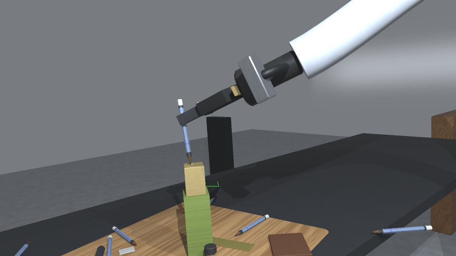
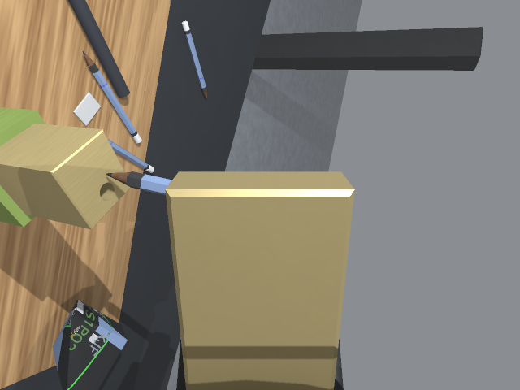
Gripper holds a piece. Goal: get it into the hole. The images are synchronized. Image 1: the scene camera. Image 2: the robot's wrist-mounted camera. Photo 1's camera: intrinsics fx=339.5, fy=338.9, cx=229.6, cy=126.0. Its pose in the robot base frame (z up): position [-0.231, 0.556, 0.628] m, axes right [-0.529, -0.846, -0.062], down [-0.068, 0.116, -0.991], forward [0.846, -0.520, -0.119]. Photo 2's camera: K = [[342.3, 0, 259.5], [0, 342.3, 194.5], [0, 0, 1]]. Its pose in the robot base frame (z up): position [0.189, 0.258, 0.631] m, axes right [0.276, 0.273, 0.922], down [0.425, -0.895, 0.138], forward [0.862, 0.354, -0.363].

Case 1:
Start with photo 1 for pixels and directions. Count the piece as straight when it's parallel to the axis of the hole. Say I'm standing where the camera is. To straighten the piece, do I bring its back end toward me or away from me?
Toward
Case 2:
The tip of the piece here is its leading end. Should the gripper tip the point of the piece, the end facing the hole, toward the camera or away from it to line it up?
Away from it
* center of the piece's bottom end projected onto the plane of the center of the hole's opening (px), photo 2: (104, 173)
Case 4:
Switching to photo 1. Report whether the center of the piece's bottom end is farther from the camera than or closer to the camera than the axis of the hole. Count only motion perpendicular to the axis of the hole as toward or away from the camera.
closer
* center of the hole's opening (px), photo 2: (107, 191)
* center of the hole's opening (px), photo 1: (192, 163)
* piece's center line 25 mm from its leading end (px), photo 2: (151, 183)
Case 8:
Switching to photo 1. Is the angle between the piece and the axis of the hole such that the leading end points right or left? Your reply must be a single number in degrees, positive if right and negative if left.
5
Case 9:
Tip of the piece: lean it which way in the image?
Left
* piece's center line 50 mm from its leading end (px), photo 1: (185, 136)
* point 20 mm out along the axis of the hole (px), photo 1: (191, 152)
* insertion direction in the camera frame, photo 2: [-0.92, -0.14, 0.36]
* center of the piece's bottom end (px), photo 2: (107, 174)
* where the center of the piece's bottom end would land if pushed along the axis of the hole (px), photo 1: (190, 165)
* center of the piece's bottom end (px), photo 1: (190, 164)
